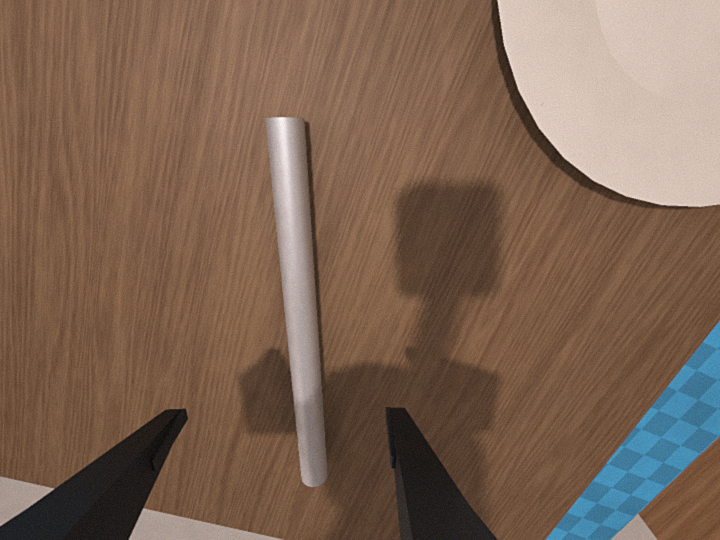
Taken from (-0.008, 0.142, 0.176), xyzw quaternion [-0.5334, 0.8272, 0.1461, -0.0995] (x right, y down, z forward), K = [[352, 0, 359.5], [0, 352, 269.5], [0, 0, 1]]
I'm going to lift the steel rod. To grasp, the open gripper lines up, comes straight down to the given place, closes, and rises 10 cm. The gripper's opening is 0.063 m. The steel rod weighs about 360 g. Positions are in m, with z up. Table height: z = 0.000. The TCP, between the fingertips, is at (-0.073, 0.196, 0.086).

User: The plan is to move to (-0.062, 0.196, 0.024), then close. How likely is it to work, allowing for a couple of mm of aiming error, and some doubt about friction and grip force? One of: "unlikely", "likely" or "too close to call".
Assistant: unlikely
